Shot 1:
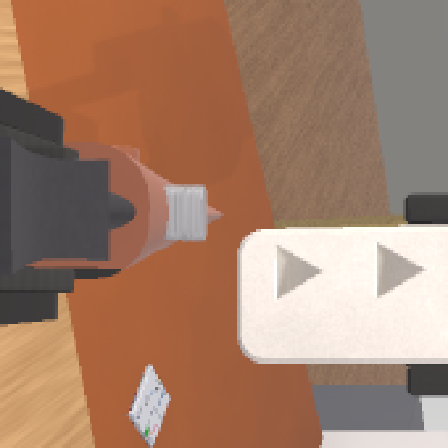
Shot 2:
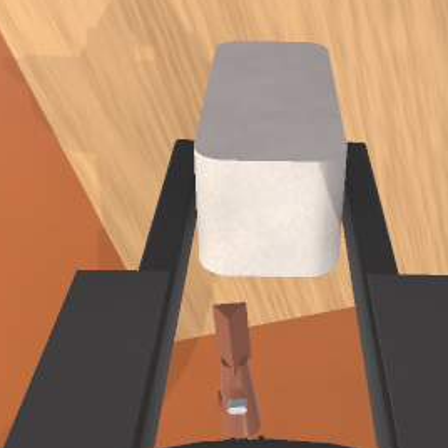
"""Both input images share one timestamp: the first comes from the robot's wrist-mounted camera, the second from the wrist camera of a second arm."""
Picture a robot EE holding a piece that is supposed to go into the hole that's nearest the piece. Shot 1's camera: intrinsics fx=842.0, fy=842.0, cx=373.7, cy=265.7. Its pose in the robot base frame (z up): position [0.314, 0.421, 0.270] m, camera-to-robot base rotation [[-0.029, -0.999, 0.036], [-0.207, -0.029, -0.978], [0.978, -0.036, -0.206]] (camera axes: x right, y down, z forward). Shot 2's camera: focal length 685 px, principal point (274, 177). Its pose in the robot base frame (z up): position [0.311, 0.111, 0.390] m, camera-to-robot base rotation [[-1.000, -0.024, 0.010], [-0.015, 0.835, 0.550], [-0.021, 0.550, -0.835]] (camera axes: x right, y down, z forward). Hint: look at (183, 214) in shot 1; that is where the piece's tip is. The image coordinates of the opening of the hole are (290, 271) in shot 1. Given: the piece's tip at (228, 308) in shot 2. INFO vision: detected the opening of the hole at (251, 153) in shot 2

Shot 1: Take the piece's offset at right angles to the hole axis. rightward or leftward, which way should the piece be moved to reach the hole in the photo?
rightward
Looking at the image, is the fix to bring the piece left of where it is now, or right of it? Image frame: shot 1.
The fix is to bring it right.
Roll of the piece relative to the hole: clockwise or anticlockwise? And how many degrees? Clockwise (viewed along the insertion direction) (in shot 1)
clockwise, 2.0°
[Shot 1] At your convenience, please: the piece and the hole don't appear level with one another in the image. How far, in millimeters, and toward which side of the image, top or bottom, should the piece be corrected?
Toward the bottom, 8.3 mm
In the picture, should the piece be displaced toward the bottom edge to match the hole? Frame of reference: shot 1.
Yes
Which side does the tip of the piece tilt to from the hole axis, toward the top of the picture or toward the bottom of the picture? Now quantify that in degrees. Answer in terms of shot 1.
up, 5.0°
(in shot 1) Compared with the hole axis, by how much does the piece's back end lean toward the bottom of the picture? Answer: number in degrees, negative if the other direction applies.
+5.0
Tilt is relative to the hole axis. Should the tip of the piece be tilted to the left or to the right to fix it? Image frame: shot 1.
The tip should be tilted to the right.
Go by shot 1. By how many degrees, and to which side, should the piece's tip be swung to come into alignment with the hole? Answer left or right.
7.7 degrees, right
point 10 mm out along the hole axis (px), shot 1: (280, 270)
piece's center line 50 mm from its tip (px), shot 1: (78, 210)
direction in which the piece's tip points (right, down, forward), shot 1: [0.01, -0.05, 1.00]
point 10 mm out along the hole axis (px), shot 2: (251, 181)
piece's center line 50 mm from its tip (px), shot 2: (241, 418)
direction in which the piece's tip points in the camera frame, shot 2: [-0.07, -0.93, -0.37]
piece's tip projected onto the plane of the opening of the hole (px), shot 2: (225, 148)
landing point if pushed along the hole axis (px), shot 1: (279, 238)
